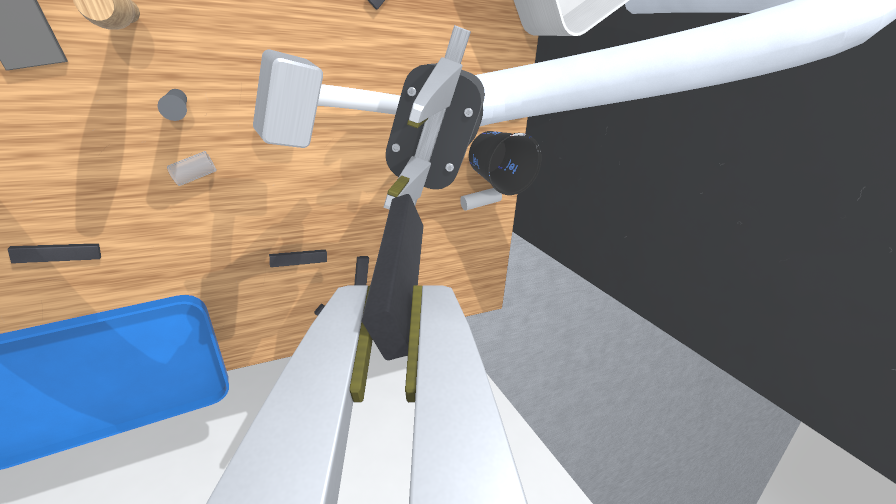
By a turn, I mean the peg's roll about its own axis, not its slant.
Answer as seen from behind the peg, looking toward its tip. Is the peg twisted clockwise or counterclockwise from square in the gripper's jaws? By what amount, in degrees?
Counterclockwise, 19°

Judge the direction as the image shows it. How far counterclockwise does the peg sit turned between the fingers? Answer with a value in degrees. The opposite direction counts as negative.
19

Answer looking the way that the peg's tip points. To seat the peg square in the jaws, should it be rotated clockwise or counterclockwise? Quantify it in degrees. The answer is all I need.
Clockwise, 19°
